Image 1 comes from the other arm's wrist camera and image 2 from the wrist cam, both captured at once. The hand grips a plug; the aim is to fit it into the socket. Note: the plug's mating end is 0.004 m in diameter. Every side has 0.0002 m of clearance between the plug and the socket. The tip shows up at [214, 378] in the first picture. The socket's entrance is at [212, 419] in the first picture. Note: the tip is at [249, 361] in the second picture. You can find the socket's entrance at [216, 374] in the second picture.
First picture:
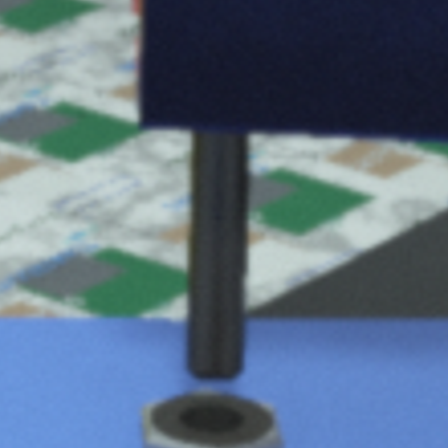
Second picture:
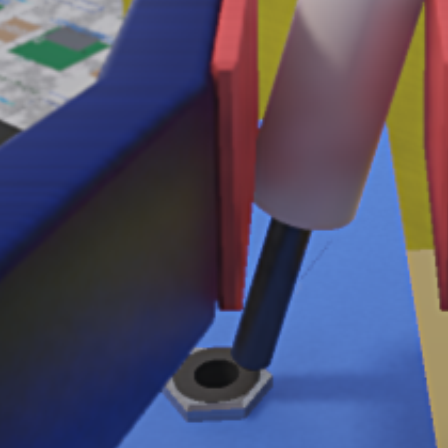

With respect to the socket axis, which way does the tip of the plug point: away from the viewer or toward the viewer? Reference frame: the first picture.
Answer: Toward

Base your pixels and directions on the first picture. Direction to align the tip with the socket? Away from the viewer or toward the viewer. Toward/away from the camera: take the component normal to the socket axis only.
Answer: Toward

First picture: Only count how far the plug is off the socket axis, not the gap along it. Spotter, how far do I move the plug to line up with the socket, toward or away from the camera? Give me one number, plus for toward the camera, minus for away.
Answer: +3.2 mm

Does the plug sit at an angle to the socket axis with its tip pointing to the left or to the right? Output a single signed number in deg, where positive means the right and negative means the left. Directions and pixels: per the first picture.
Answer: 1

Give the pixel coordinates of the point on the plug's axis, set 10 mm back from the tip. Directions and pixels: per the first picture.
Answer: [218, 229]

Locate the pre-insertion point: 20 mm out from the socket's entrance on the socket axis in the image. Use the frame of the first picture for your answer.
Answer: [226, 136]

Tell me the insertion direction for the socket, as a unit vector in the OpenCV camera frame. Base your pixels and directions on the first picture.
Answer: [-0.06, 0.91, 0.40]

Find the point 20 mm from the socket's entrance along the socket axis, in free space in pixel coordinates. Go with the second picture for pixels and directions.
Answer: [206, 184]

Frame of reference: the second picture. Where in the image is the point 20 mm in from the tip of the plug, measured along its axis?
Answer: [306, 176]

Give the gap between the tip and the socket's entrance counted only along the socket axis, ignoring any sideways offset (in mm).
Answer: 1.5

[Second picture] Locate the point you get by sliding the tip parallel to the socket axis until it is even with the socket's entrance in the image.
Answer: [250, 375]

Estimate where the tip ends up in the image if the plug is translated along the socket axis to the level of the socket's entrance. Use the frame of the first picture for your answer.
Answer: [213, 398]

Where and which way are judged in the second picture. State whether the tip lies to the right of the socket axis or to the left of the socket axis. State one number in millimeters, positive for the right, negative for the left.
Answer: 3.1
